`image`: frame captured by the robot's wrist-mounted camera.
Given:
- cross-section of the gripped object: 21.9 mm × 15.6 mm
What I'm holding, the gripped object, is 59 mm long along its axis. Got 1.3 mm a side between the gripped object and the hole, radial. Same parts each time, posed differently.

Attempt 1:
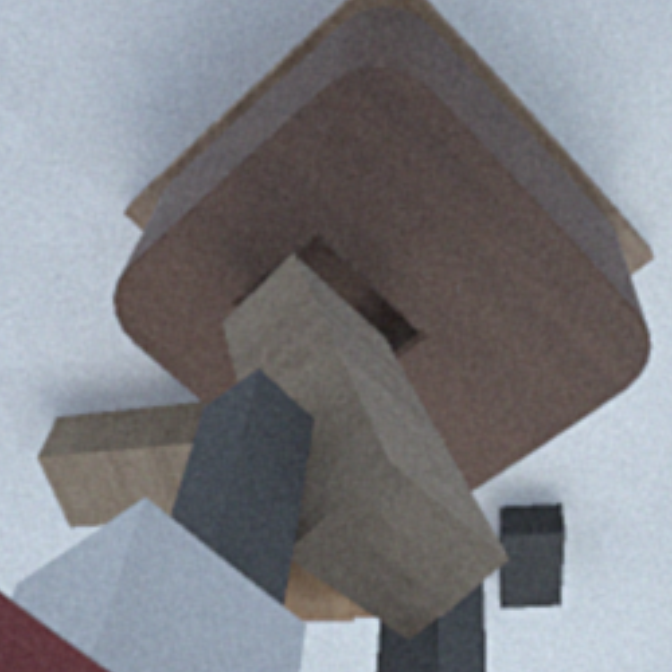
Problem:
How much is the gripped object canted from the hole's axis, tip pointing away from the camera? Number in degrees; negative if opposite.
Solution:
+9
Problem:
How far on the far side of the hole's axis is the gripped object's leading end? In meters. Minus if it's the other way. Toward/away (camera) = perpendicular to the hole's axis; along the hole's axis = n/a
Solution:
-0.0011
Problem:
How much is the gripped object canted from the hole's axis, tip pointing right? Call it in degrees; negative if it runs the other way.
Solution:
-15
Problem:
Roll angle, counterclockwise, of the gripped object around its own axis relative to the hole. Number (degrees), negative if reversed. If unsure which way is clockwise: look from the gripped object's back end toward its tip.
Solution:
-2
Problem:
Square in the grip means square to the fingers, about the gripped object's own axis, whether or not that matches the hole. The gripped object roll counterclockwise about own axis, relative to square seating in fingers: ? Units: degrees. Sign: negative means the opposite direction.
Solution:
+1

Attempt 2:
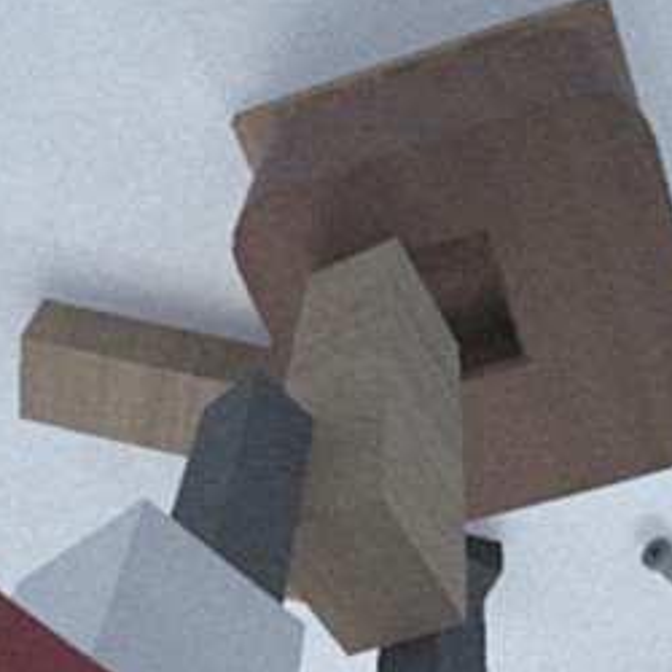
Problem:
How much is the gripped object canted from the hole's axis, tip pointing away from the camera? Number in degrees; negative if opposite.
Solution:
0
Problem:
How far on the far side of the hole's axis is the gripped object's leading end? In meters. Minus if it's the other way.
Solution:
-0.0016
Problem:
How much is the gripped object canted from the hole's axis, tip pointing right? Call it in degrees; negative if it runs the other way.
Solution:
0
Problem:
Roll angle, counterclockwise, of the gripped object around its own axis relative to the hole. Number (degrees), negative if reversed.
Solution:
+8
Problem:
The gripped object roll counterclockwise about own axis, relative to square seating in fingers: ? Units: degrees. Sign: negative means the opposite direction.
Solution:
-14

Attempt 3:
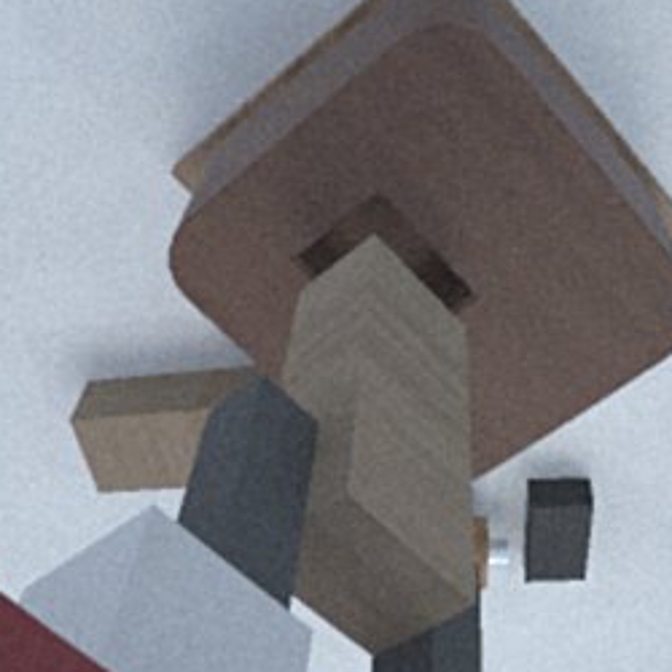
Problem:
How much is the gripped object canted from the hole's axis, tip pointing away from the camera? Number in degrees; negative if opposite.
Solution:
0
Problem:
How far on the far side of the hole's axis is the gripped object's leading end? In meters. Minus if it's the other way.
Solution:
0.0000
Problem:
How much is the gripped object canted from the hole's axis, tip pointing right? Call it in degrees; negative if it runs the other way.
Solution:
0
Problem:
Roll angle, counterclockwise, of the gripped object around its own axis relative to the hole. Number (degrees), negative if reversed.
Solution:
0
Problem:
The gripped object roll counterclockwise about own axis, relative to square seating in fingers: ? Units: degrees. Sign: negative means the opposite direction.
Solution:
0

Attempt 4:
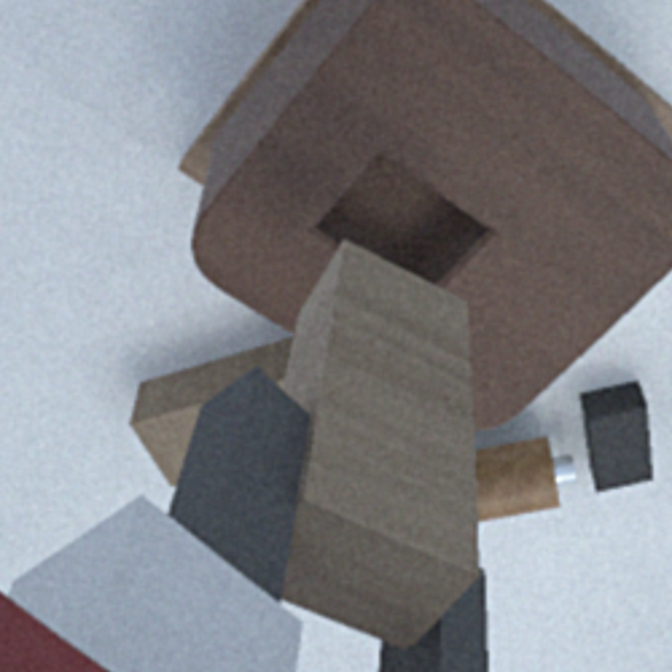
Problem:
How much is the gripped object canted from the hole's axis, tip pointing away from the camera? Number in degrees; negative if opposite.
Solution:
+4
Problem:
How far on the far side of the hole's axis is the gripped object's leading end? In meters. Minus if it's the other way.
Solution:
+0.0028
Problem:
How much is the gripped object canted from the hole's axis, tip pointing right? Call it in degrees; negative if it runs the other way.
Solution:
+4
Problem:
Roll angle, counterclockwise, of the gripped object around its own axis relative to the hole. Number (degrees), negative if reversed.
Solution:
+9
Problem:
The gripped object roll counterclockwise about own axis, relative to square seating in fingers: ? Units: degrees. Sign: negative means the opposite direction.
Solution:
+20

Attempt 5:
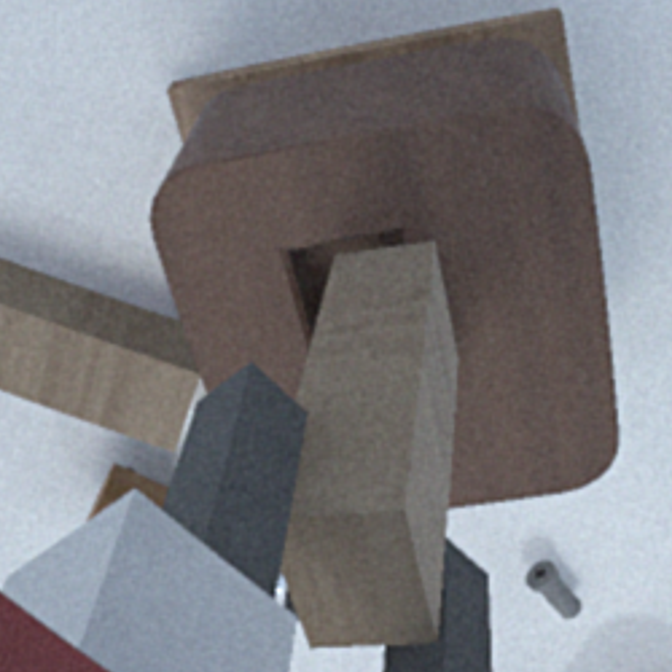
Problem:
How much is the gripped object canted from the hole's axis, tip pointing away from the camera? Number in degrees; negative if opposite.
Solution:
-1
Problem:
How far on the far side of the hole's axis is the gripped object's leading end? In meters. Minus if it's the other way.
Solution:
-0.0013
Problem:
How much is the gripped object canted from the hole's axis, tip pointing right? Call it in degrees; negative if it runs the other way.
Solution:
+3
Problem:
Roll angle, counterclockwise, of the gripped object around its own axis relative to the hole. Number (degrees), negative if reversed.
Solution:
0
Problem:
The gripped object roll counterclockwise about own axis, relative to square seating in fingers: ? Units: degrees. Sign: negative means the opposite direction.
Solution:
-30

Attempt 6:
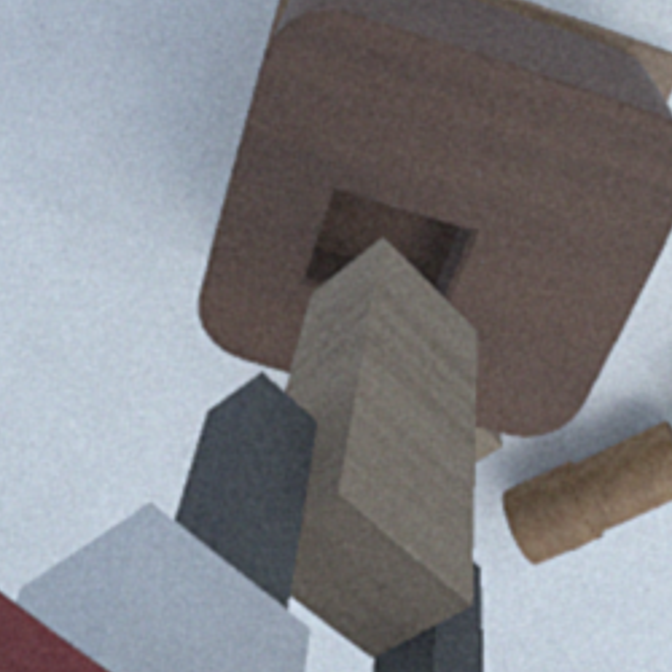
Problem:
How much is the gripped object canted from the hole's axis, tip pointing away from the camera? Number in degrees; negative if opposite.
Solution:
0
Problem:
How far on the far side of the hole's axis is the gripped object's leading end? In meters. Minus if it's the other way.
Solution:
+0.0013
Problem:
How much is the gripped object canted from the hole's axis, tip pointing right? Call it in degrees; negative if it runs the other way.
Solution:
+2
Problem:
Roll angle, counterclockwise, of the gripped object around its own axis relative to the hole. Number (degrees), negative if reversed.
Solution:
-29
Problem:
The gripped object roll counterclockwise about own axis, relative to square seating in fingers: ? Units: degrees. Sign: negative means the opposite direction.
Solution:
+2

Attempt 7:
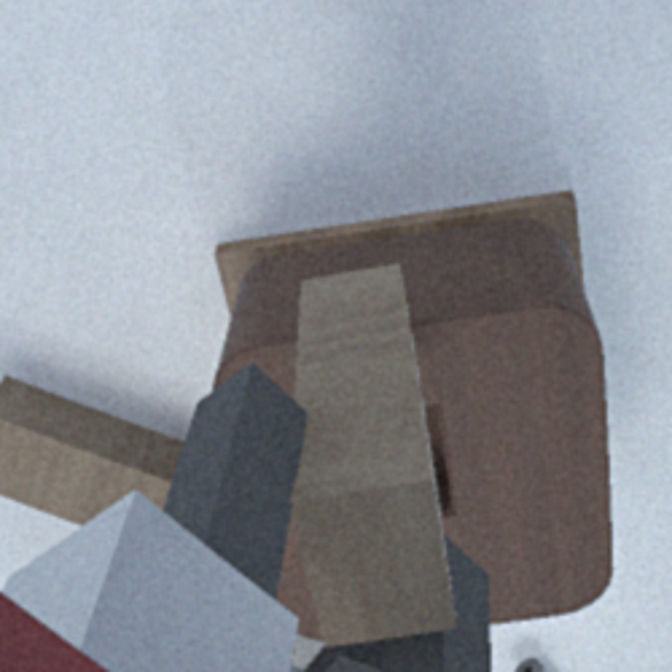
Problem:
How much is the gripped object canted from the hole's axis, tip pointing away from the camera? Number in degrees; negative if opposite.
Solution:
+4
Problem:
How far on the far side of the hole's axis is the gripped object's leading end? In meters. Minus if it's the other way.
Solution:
-0.0316
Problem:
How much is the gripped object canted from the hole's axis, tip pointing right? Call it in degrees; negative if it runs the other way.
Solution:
-3
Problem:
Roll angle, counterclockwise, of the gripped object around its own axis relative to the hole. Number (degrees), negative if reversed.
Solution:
0
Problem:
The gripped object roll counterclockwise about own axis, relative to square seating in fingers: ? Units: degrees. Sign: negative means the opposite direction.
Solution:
-32

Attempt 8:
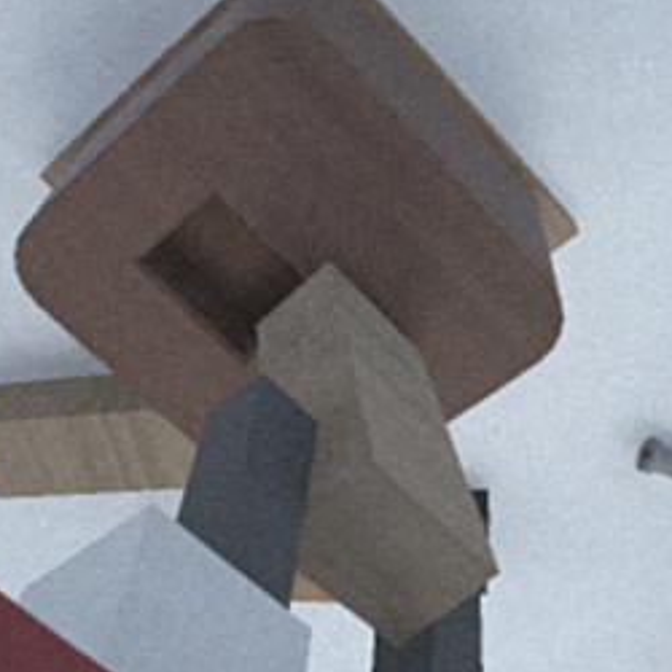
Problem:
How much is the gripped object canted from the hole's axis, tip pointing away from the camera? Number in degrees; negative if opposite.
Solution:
+9
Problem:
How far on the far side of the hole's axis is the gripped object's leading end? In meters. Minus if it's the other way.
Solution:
+0.0042
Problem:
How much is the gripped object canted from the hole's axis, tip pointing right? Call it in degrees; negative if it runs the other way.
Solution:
-7
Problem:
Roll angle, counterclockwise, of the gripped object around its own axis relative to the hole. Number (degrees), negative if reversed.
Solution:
0
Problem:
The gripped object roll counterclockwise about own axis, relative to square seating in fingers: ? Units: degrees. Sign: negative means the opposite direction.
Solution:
0
